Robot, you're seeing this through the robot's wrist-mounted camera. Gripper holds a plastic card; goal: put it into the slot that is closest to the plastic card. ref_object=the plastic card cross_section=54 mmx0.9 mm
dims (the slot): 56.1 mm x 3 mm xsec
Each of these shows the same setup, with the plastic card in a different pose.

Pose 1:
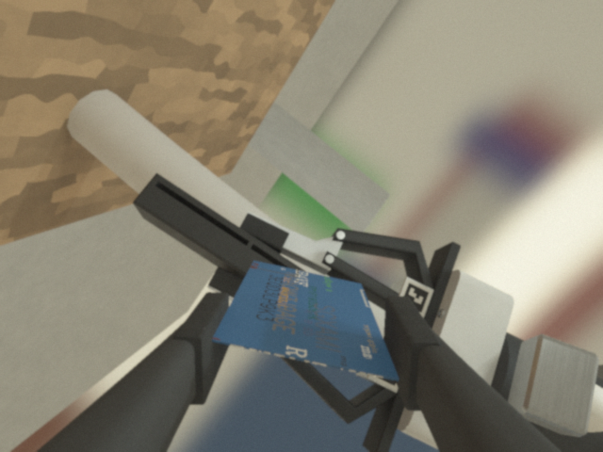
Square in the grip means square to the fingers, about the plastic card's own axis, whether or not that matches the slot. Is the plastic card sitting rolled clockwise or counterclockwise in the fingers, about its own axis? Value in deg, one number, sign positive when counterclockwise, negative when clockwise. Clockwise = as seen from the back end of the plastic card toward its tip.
-11
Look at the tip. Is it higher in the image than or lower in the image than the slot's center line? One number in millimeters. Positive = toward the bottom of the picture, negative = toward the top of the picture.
0
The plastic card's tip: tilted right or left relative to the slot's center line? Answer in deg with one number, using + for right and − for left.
12
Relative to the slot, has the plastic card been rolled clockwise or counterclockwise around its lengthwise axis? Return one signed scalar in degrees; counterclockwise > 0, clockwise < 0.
22
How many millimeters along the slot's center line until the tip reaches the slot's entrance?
Can't tell exactly when looking along the axis: about 1 to 23 mm. A side view would settle it.

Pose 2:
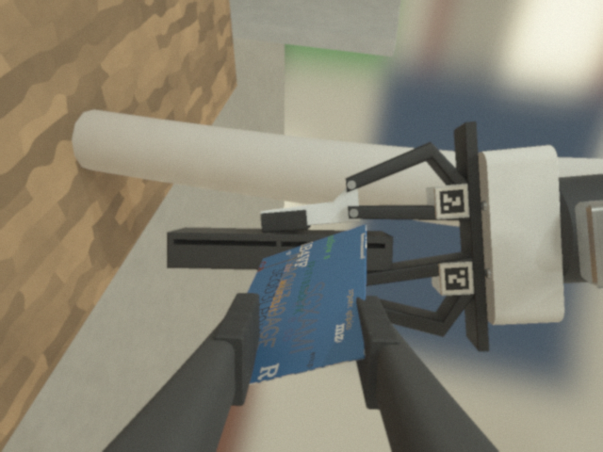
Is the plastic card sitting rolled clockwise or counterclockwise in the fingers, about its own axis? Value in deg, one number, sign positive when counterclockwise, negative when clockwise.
25
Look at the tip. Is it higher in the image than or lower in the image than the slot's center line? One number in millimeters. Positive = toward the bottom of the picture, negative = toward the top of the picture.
-4
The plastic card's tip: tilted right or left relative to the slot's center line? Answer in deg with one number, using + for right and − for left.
8
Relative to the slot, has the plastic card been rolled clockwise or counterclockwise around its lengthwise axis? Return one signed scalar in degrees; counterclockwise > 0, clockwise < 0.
24
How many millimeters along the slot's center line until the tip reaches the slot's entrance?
Can't tell exactly when looking along the axis: about 9 to 32 mm. A side view would settle it.

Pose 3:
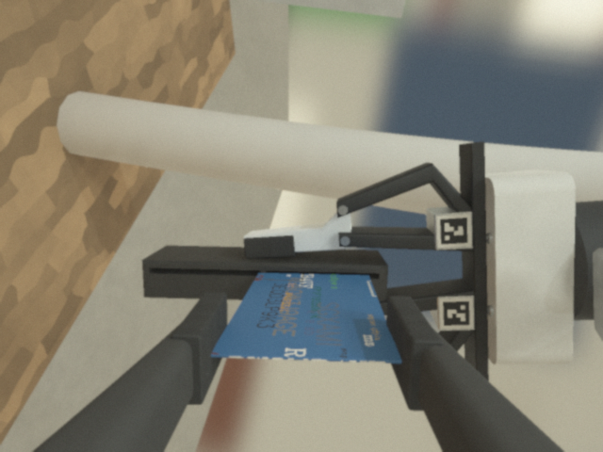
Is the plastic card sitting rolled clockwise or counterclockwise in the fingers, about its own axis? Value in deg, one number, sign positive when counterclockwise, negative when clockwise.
0
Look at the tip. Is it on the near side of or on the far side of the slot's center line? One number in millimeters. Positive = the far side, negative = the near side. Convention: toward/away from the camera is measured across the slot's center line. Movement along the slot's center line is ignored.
0
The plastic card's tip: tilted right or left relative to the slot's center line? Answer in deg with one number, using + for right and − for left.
1
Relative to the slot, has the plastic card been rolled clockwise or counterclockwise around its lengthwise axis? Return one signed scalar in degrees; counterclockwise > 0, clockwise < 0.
1
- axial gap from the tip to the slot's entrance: 1 mm

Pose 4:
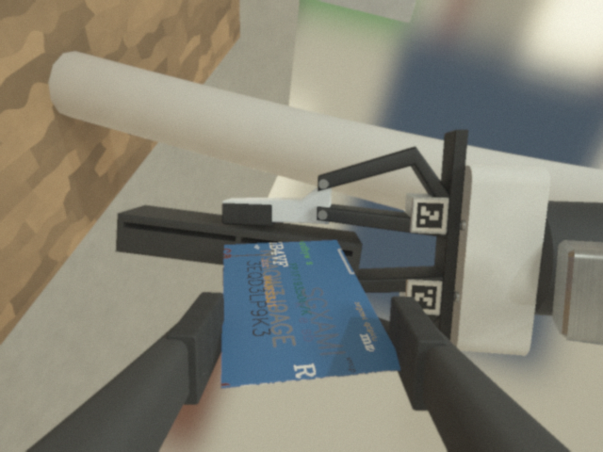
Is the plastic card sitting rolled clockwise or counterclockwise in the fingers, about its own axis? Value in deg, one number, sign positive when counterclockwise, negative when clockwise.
-1
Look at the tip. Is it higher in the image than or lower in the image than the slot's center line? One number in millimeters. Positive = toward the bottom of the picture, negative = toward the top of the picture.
-3
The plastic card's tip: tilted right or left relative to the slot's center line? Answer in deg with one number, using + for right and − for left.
-10
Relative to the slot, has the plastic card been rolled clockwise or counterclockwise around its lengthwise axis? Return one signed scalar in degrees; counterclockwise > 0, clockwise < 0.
6
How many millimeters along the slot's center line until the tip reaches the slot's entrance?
Can't tell exactly when looking along the axis: about 0 to 14 mm. A side view would settle it.

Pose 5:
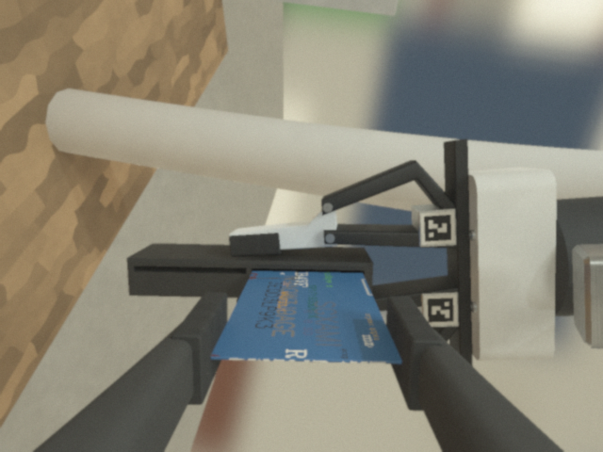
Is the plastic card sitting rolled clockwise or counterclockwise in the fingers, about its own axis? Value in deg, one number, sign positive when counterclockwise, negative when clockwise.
0
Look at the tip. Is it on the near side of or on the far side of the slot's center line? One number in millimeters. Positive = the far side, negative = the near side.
0
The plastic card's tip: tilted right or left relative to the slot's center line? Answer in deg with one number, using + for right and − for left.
0
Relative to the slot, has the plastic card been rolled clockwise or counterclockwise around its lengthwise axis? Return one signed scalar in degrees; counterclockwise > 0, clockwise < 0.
0
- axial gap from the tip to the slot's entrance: 1 mm

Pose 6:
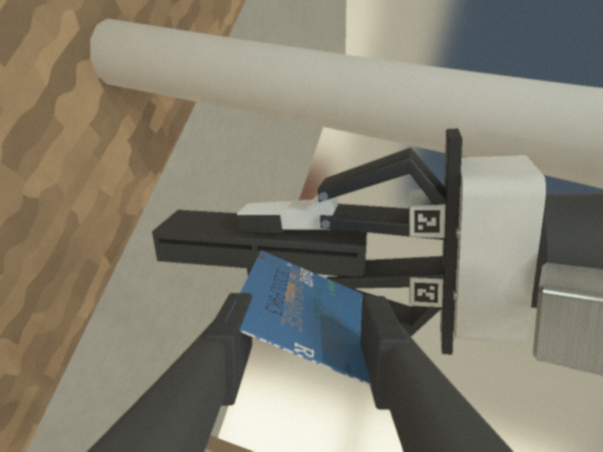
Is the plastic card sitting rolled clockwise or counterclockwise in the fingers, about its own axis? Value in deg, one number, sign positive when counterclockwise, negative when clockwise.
-23
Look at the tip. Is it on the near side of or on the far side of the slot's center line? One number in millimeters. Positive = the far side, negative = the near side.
-2
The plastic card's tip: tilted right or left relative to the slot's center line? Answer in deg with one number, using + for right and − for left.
-4
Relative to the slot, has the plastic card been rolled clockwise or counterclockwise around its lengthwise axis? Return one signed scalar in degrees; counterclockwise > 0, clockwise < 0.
-23
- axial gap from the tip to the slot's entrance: 23 mm
